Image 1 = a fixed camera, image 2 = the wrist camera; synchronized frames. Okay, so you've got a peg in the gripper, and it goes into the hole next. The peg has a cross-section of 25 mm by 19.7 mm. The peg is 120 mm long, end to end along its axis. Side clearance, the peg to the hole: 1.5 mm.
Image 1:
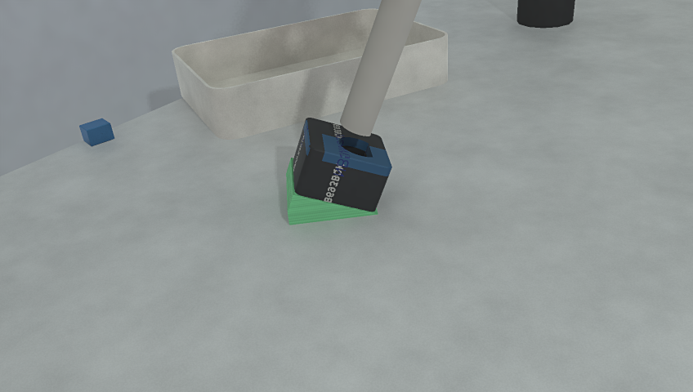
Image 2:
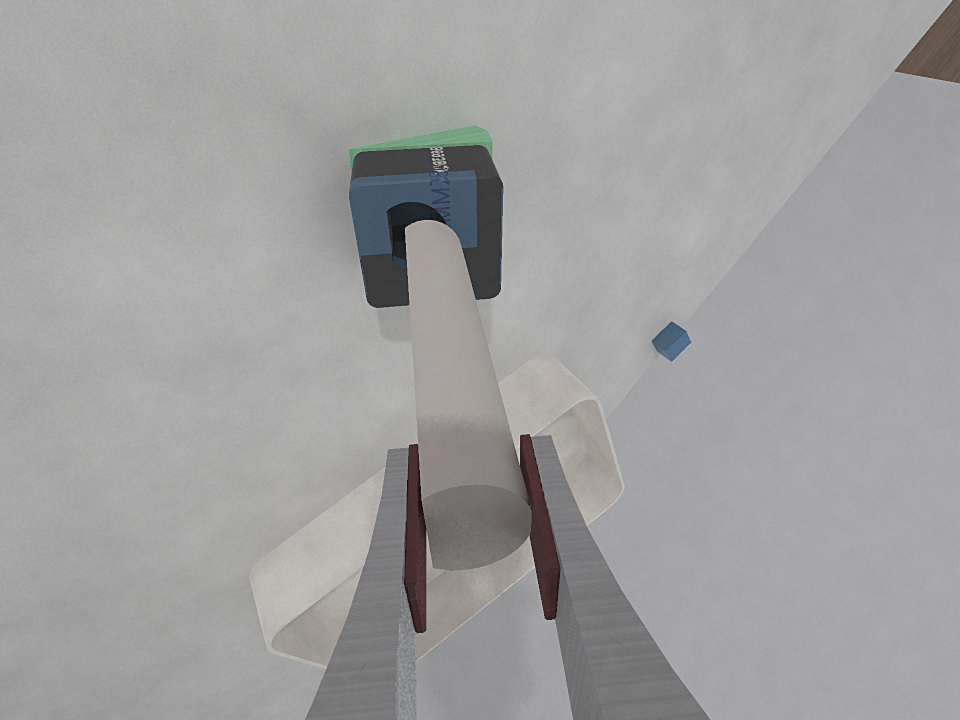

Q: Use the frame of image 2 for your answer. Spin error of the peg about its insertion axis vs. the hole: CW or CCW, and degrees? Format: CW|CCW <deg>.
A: CCW 2
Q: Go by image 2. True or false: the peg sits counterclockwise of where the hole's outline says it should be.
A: True.
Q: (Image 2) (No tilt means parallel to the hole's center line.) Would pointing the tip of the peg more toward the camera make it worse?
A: No
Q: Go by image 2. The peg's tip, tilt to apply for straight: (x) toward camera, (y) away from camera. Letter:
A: x
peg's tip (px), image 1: x=357, y=126
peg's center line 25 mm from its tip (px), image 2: x=432, y=285
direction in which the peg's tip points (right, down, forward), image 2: [-0.13, -0.58, 0.80]
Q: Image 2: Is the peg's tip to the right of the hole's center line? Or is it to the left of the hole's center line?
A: right
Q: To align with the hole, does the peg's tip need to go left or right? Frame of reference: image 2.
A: left
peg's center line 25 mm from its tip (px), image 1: x=370, y=92
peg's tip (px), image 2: x=427, y=252
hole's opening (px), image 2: x=412, y=236
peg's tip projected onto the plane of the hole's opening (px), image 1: x=351, y=145
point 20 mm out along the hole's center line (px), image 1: x=368, y=120
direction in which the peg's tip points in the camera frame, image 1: [-0.31, 0.81, 0.49]
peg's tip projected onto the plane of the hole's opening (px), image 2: x=425, y=235
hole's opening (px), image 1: x=358, y=146
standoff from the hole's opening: 14.0 mm
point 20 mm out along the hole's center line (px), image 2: x=414, y=262
